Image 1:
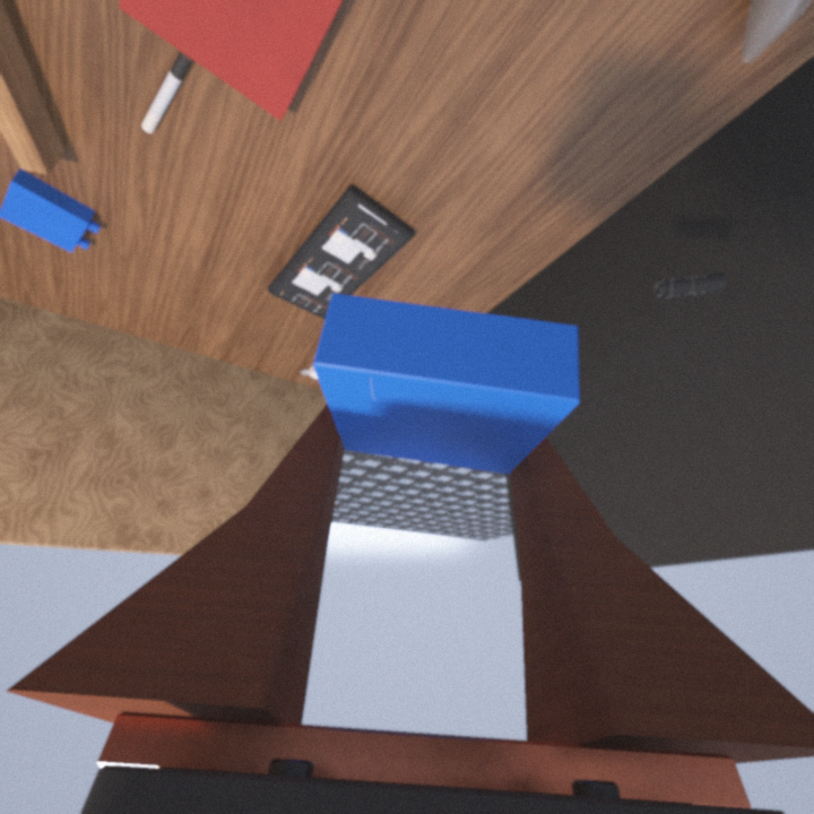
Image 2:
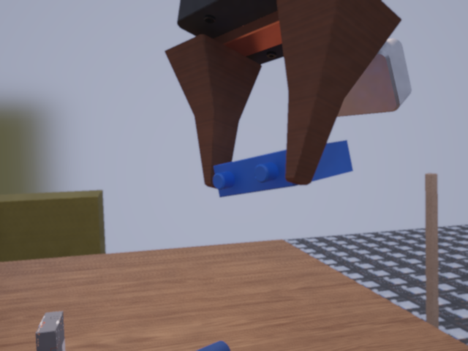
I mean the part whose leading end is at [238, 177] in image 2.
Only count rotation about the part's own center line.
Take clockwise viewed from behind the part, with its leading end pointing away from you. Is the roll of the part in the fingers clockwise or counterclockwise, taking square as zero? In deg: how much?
4 degrees clockwise
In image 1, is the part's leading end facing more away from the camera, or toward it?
Away
